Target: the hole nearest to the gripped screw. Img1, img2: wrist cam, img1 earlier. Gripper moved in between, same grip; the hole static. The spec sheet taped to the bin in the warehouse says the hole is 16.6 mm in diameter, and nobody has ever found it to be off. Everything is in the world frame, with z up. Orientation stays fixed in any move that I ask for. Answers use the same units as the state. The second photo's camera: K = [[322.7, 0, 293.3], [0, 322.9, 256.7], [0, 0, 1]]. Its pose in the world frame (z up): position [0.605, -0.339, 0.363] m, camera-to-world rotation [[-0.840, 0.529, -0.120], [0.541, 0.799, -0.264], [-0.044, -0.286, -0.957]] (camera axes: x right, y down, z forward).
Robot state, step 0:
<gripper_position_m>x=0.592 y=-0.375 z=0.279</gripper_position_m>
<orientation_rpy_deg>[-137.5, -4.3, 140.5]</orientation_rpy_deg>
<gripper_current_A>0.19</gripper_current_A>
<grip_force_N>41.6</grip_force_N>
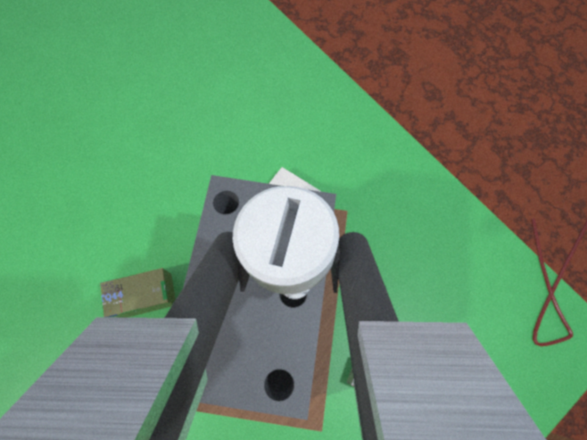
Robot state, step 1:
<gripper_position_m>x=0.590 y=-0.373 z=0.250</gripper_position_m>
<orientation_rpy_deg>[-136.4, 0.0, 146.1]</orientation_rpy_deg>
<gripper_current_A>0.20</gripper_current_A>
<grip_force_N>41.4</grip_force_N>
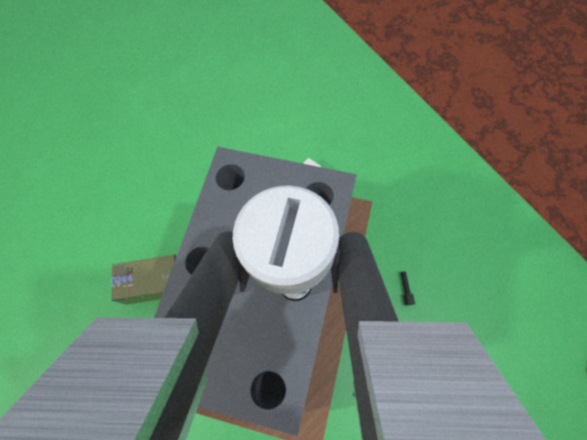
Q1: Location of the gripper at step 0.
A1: x=0.592 y=-0.375 z=0.279

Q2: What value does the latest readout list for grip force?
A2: 41.4 N
